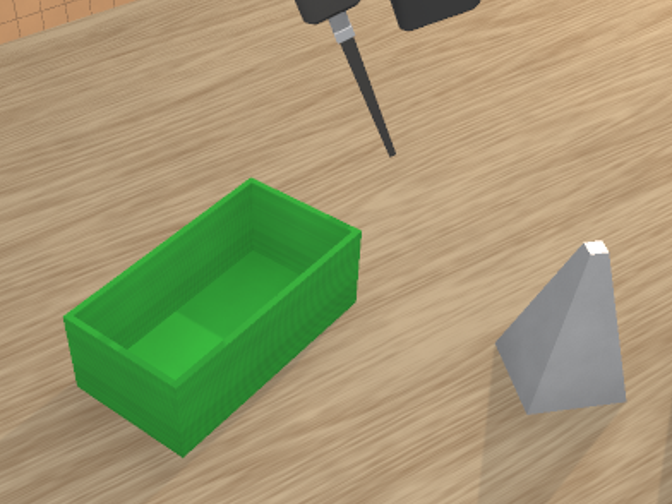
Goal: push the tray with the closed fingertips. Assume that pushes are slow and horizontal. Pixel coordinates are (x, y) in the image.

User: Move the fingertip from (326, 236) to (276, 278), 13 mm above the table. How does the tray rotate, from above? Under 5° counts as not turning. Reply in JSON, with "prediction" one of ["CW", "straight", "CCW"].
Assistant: {"prediction": "straight"}
